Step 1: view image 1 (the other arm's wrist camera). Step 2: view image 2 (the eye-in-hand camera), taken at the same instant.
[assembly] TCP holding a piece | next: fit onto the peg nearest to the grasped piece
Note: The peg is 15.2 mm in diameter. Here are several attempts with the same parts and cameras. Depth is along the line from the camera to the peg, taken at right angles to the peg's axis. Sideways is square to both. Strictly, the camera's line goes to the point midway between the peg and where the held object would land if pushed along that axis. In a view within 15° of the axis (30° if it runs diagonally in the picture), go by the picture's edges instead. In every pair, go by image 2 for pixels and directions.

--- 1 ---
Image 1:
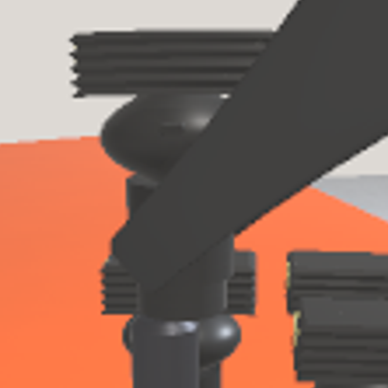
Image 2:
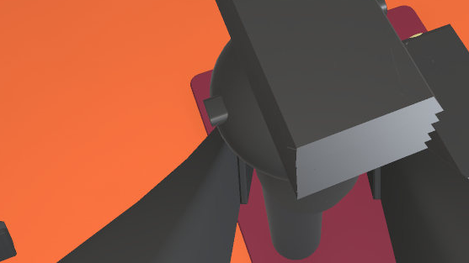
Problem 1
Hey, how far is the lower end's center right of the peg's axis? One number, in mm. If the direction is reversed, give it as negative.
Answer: 3.6
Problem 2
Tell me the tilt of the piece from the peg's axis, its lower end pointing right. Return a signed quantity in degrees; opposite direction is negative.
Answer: 0
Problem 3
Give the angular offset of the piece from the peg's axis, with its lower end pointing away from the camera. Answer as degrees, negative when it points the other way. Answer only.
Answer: 0
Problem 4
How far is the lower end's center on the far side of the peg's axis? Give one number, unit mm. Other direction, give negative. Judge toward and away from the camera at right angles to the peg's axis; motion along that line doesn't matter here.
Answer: -2.7
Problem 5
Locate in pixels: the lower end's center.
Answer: (308, 171)
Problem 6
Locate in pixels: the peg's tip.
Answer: (291, 162)
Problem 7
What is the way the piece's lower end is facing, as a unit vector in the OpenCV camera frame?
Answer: [0.01, 0.55, 0.84]

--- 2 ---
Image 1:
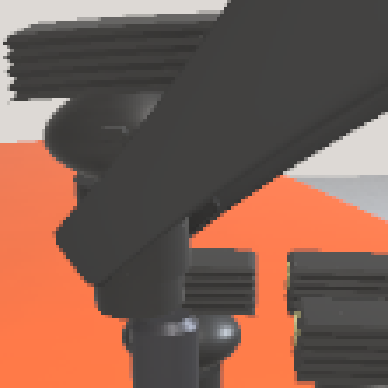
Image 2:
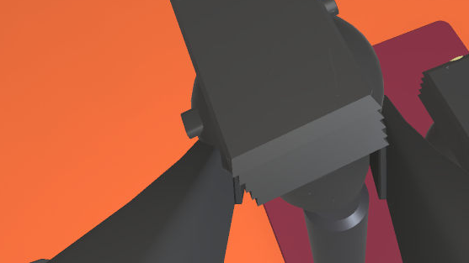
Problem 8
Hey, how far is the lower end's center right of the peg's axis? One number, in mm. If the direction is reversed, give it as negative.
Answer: -2.1
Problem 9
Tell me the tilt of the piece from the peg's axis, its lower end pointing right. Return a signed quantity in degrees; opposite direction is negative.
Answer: 7
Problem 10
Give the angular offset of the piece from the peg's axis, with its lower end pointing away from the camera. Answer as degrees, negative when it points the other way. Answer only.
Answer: 1
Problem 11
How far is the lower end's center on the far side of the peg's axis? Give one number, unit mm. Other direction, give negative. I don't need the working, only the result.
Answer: 4.6
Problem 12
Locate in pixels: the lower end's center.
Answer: (323, 170)
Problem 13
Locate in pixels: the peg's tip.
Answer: (334, 194)
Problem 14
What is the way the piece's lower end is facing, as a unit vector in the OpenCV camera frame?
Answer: [0.20, 0.52, 0.83]

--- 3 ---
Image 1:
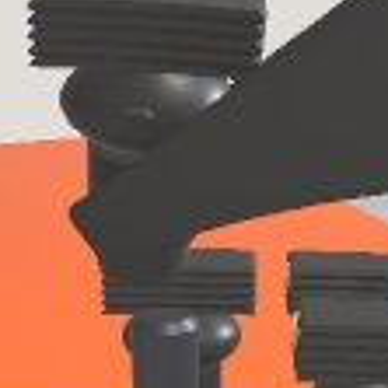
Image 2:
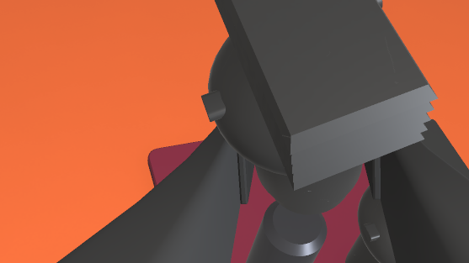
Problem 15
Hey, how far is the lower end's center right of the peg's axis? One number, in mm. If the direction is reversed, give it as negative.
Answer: -2.0
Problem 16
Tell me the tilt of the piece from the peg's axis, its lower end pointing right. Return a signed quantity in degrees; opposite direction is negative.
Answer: 10
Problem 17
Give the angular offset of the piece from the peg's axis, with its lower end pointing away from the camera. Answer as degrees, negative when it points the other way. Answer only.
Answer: 18
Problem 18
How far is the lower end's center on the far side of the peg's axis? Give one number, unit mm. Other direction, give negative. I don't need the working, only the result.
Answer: 4.4
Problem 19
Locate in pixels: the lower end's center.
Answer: (309, 172)
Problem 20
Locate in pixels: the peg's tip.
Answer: (297, 221)
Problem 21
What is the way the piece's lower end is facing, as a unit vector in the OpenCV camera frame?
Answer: [0.03, 0.57, 0.82]

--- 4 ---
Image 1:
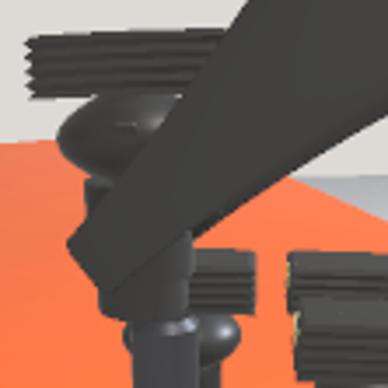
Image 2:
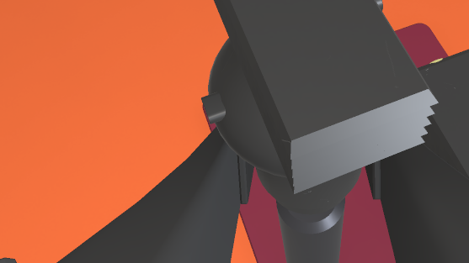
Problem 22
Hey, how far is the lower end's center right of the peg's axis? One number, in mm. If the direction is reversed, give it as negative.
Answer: -0.1
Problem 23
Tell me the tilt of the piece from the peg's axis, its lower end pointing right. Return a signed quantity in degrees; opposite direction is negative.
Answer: 0
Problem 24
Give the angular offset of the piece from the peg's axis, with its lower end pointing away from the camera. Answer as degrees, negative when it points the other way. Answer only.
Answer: 0
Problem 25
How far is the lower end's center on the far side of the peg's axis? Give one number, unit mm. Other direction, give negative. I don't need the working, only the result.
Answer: 5.2
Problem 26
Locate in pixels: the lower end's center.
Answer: (309, 172)
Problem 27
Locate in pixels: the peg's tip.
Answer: (310, 196)
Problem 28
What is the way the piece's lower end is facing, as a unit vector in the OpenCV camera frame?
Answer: [0.03, 0.56, 0.83]
